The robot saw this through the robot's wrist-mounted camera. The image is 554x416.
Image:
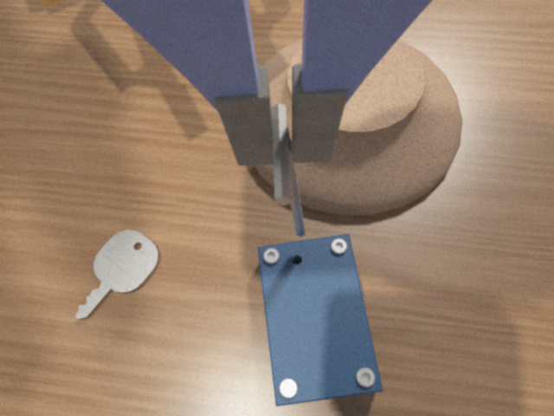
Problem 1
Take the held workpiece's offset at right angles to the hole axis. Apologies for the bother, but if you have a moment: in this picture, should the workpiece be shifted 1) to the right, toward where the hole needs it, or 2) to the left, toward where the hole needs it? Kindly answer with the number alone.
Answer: 2

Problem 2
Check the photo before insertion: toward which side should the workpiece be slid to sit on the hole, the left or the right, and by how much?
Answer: The left, 2 mm

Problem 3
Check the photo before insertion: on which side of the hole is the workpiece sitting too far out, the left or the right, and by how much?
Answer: The right, 2 mm

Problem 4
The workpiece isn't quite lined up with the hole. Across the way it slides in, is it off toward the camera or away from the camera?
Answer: away

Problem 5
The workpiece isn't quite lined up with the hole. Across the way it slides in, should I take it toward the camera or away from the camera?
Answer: toward

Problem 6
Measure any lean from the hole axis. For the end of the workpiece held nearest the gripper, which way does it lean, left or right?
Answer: left

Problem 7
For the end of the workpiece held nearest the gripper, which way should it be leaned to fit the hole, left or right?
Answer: right

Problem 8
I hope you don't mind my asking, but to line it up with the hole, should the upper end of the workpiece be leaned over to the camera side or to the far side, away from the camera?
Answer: Camera side

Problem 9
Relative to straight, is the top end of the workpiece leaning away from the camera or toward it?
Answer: It leans 4.1 degrees away from the camera.
